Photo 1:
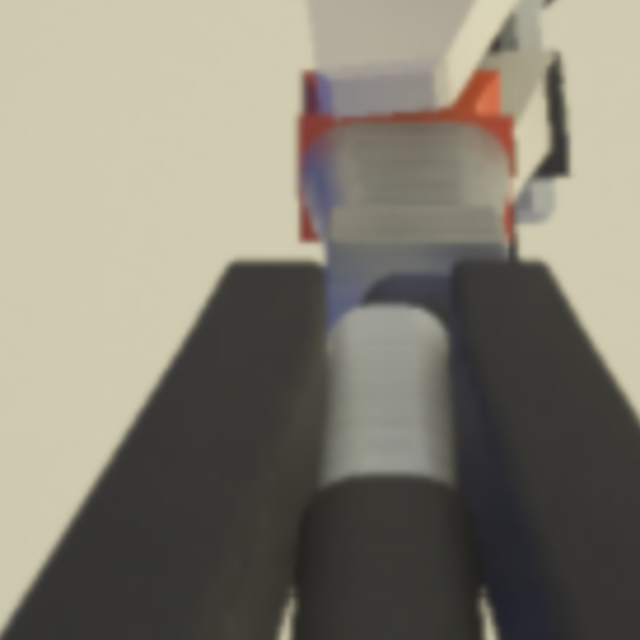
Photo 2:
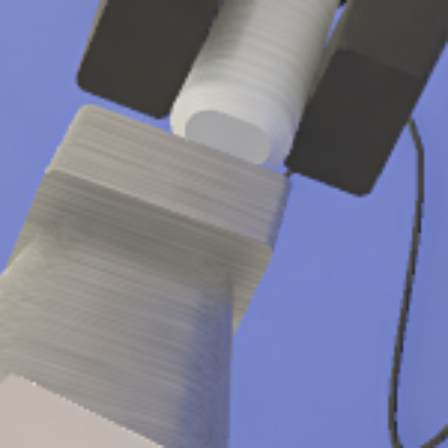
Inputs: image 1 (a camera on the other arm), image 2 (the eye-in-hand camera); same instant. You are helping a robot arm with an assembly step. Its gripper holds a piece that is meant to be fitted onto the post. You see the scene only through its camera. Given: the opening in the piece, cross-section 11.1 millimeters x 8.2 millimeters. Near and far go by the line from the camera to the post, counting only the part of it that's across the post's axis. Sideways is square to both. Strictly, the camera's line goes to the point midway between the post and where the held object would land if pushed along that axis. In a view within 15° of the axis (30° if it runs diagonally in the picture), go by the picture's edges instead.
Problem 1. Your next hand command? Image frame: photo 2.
Move the piece 0.29 cm right and 0.16 cm to the near side. Then slide it straight on.
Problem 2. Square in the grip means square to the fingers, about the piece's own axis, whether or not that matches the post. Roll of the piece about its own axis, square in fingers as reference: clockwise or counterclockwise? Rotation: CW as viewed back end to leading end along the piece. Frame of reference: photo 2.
counterclockwise
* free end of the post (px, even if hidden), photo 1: (387, 339)
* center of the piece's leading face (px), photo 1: (417, 311)
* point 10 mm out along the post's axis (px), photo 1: (387, 298)
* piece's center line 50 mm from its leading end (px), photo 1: (402, 155)
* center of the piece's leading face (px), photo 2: (161, 207)
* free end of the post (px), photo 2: (228, 138)
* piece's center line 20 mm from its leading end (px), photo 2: (99, 359)
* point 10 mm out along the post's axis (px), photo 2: (203, 199)
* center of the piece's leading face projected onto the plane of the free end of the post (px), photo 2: (190, 141)
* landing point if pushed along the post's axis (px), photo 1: (418, 356)
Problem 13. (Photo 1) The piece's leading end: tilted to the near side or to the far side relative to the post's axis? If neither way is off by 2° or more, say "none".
none
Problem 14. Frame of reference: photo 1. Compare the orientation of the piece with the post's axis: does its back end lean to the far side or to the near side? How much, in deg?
0°
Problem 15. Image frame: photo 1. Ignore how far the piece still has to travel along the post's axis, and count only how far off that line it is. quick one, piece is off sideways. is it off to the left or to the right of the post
to the right
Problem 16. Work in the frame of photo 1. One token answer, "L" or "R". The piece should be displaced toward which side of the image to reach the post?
L
